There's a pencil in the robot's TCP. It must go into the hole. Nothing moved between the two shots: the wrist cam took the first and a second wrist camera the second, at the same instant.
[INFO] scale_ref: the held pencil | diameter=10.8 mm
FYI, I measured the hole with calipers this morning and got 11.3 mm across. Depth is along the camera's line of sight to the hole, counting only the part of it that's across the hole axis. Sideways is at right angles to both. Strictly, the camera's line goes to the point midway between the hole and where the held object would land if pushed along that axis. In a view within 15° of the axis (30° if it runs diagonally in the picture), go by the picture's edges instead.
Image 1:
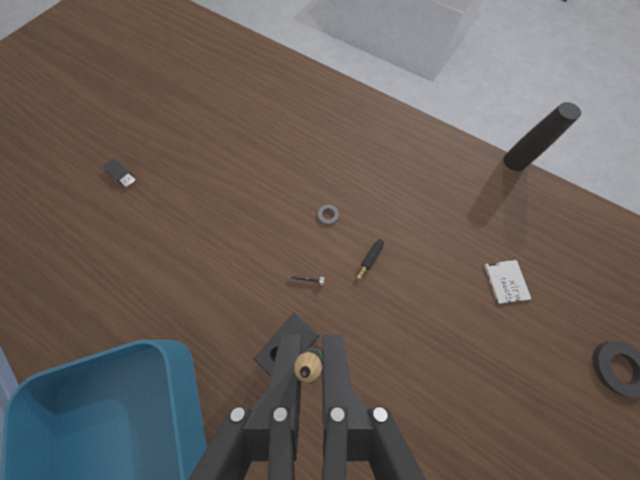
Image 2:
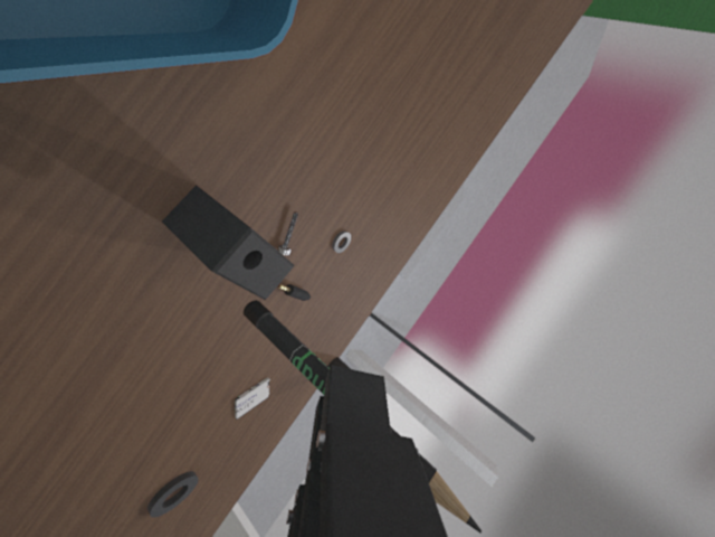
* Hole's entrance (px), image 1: (277, 354)
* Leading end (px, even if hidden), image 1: (315, 353)
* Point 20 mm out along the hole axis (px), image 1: (272, 355)
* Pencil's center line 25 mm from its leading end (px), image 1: (314, 355)
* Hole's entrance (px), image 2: (252, 260)
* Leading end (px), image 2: (250, 307)
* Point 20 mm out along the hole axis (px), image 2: (277, 281)
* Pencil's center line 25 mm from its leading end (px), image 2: (279, 335)
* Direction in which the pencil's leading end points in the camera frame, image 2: [-0.73, -0.50, 0.46]
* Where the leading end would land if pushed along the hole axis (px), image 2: (247, 303)
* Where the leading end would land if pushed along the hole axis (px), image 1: (315, 353)
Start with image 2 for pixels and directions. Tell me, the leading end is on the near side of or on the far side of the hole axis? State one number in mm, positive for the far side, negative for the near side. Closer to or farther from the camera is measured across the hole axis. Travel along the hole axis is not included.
21.8
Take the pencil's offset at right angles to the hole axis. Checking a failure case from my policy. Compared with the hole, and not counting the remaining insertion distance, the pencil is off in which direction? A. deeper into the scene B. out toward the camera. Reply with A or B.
A
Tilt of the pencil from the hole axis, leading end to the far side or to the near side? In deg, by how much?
0°
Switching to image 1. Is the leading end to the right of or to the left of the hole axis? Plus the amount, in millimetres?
28.3 mm right
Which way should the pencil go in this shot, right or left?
It should go left.
